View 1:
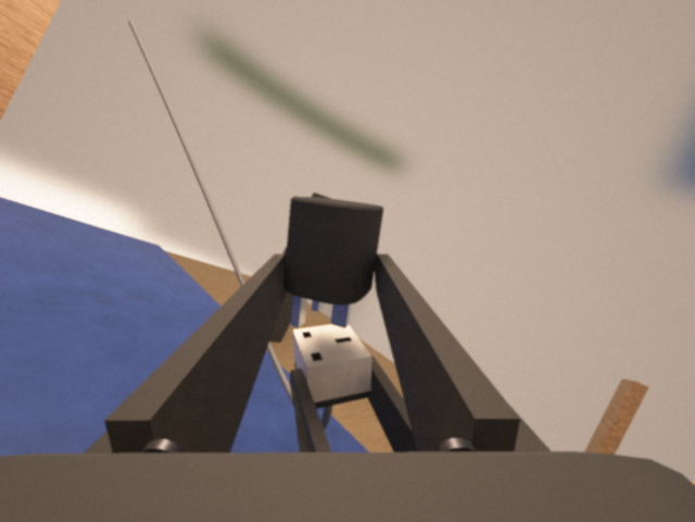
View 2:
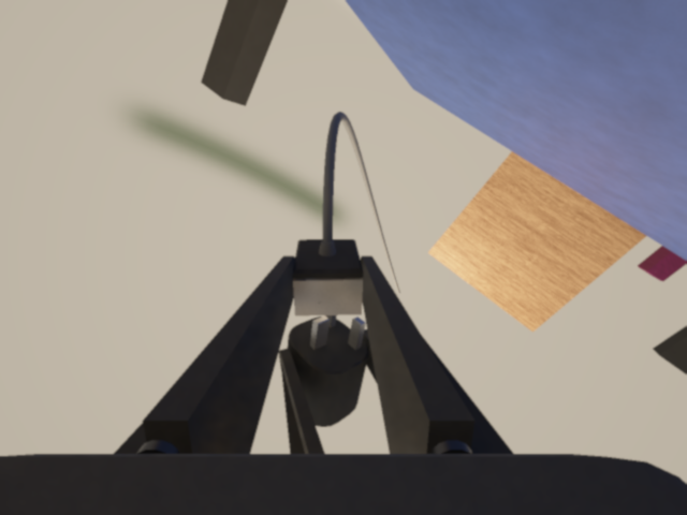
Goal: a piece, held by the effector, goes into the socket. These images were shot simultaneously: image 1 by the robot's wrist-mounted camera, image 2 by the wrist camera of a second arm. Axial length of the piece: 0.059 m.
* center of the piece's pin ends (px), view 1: [325, 321]
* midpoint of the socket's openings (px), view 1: [329, 342]
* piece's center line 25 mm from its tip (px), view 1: [330, 273]
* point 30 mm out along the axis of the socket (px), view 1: [329, 286]
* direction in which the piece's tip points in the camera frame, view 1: [-0.12, 0.97, 0.21]
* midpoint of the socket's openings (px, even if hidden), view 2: [327, 294]
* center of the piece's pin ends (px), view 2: [332, 314]
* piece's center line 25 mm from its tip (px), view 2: [327, 350]
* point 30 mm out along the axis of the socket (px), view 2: [327, 339]
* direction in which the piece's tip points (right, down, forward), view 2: [0.13, -0.90, -0.42]
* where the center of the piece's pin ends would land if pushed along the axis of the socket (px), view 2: [332, 295]
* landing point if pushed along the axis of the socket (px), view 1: [325, 344]
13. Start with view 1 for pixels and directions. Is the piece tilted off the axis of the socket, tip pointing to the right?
no
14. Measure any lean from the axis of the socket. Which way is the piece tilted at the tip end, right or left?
Left
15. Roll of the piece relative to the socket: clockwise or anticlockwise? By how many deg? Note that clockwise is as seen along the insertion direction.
38° clockwise
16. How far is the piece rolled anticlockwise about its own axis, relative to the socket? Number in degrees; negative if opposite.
-38
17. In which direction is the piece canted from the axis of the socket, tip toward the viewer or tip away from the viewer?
toward
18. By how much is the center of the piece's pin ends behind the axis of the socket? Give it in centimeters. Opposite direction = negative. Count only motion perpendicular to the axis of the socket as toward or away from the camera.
-0.2
